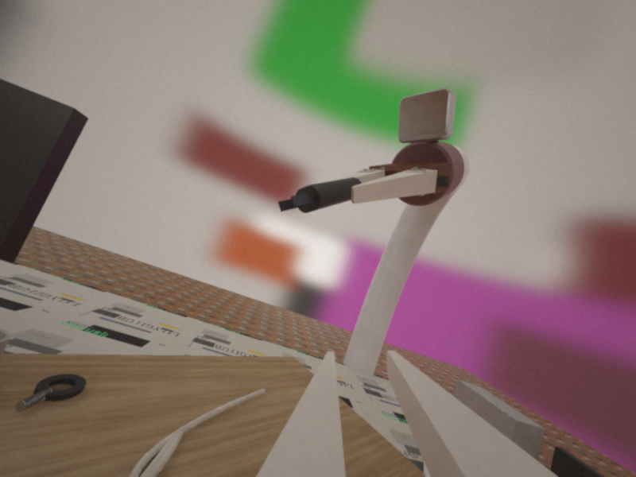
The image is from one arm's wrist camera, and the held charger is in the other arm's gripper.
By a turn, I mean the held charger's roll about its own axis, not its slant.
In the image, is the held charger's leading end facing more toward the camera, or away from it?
toward

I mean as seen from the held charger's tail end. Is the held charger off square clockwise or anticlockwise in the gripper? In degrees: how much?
clockwise, 18°

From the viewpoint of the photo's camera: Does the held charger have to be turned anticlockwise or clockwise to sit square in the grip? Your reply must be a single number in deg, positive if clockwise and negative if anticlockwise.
18

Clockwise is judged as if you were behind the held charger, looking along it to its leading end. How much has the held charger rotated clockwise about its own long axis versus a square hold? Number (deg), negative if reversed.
18

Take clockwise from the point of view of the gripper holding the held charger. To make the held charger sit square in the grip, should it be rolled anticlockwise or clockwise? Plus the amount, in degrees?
anticlockwise, 18°
